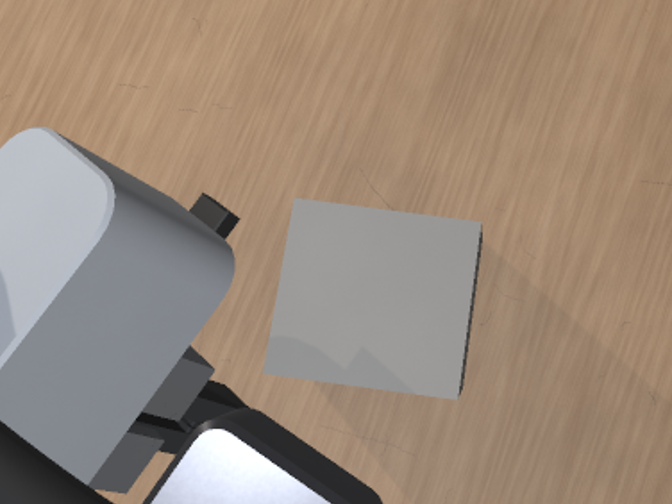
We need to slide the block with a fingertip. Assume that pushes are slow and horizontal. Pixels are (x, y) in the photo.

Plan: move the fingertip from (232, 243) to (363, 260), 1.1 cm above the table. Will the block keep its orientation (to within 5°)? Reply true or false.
false
